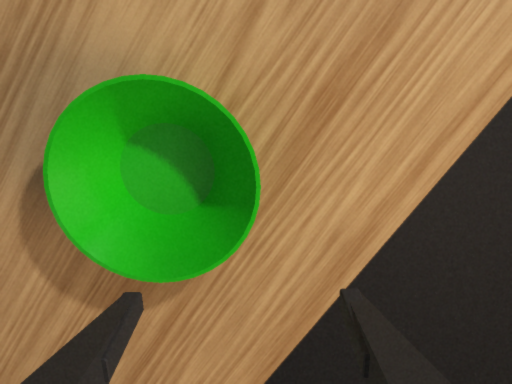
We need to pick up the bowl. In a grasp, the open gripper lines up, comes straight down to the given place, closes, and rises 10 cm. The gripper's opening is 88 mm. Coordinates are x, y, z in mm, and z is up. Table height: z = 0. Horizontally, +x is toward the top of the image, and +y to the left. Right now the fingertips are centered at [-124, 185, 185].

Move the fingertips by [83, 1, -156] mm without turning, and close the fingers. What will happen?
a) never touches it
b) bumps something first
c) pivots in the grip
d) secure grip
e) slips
b

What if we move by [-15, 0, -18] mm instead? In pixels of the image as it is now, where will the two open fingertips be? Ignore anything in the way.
[155, 306] and [329, 304]

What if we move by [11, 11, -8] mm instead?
[122, 270] and [313, 267]

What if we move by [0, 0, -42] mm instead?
[164, 257] and [323, 254]

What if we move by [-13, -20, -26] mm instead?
[198, 294] and [366, 291]

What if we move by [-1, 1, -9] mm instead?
[146, 293] and [332, 289]

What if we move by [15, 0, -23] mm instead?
[153, 248] and [331, 245]

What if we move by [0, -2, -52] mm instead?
[171, 249] and [324, 246]

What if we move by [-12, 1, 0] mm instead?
[143, 324] and [335, 321]
